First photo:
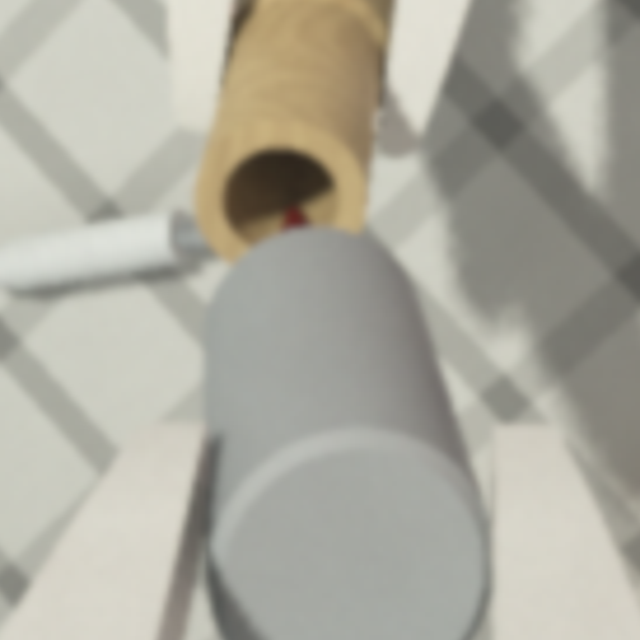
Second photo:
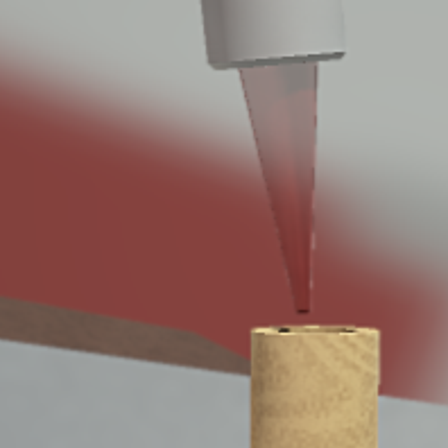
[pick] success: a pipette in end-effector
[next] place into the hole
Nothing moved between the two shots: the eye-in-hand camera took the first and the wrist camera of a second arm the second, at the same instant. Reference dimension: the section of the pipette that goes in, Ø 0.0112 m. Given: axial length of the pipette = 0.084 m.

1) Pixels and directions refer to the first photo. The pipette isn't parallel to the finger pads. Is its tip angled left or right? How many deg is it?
Left, 7°

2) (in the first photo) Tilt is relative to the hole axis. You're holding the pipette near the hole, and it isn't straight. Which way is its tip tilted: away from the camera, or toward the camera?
away

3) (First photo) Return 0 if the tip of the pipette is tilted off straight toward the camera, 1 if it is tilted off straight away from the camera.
1

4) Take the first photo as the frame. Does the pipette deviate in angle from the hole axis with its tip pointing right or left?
Left

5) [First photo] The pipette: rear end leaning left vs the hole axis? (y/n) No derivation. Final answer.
No

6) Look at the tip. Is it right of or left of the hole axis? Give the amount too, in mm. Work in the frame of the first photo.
Right, 1.8 mm

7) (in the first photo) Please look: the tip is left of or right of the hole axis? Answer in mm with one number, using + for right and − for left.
1.8
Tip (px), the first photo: (295, 217)
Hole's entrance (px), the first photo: (280, 201)
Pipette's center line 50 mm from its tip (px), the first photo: (323, 390)
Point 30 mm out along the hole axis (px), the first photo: (253, 345)
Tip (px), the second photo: (303, 311)
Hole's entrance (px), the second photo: (315, 330)
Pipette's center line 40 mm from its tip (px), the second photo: (275, 33)
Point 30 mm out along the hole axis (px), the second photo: (318, 123)
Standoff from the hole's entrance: 2.7 mm
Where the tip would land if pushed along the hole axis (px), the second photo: (303, 330)
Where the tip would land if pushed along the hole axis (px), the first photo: (297, 206)

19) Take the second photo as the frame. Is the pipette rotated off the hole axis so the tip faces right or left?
Right

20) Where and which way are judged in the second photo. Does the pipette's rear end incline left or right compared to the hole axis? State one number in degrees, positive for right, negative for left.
-6

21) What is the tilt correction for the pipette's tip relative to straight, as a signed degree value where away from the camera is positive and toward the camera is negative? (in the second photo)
-10°

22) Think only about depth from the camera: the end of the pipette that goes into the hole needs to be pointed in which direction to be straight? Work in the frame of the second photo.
Toward the camera
